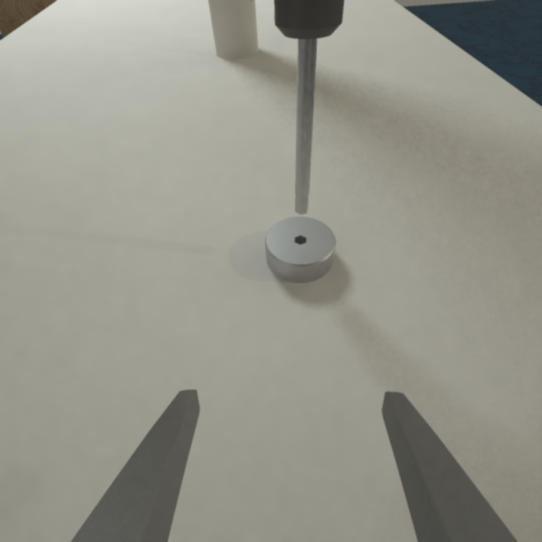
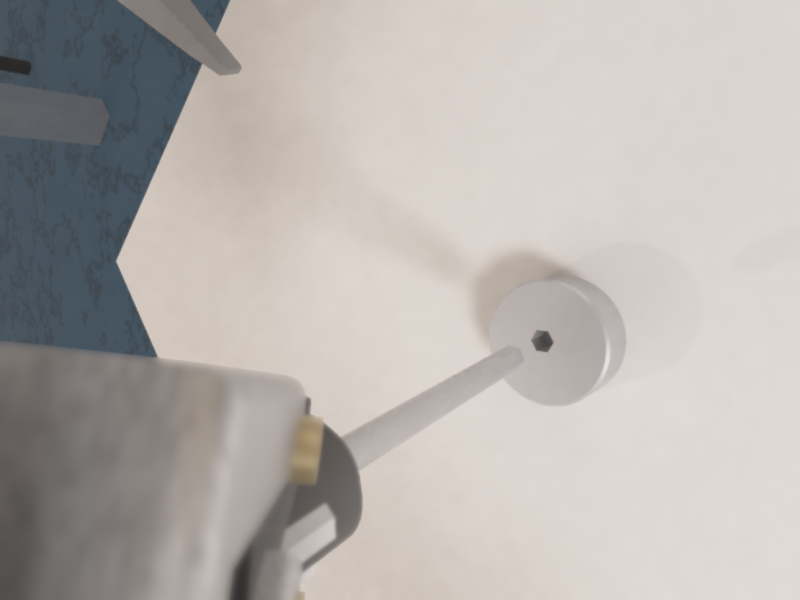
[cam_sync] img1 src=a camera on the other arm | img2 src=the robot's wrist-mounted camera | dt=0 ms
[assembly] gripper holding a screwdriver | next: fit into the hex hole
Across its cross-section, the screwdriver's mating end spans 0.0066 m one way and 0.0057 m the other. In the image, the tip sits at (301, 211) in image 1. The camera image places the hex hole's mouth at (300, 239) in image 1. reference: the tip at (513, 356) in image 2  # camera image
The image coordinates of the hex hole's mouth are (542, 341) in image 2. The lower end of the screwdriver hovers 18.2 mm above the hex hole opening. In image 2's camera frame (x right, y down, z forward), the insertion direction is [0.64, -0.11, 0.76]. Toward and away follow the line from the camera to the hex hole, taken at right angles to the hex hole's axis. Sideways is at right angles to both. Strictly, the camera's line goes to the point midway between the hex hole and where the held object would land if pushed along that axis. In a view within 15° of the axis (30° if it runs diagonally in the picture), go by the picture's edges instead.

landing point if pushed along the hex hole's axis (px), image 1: (300, 238)

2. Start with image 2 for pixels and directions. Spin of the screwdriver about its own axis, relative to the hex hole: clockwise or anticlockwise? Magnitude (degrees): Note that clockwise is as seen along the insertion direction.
clockwise, 11 degrees

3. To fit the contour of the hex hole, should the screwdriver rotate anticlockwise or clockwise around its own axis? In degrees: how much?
anticlockwise, 11 degrees
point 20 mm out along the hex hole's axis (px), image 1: (301, 210)
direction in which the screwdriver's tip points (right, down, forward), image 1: [0.03, 0.70, 0.71]
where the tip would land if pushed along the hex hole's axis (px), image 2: (544, 344)
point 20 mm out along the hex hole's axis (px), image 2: (508, 353)
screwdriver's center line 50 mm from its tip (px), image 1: (305, 100)
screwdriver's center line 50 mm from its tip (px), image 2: (399, 424)

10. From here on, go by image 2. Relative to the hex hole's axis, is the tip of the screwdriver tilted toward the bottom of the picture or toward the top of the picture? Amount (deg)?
up, 5 degrees

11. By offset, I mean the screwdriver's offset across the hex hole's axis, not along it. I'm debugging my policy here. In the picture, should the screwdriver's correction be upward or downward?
Upward
